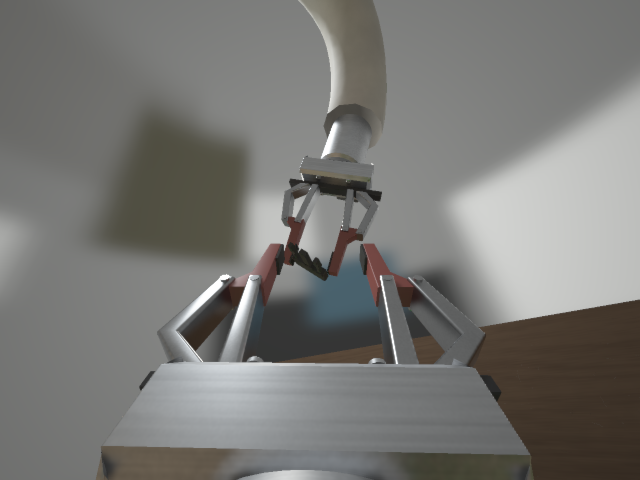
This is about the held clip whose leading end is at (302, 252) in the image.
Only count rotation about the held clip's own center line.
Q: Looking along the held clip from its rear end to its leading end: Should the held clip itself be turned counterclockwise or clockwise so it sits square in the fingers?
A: clockwise

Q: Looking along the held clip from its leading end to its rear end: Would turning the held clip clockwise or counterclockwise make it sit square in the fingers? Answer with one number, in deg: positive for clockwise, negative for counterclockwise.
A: -18

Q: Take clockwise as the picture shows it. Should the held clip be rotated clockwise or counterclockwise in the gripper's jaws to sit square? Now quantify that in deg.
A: counterclockwise, 18°

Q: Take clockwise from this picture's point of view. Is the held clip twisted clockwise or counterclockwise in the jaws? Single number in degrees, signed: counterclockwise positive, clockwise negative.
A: -18
